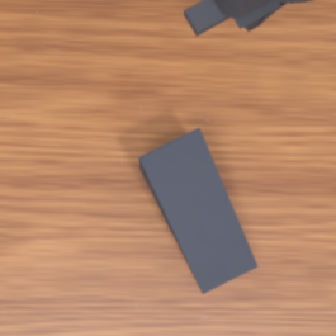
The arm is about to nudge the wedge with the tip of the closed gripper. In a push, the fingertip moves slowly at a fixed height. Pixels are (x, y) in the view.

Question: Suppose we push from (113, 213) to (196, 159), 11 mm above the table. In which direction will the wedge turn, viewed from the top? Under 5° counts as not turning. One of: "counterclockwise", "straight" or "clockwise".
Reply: clockwise

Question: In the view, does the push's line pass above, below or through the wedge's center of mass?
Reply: Above it

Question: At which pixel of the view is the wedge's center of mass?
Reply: (190, 196)

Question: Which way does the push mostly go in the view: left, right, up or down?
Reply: right
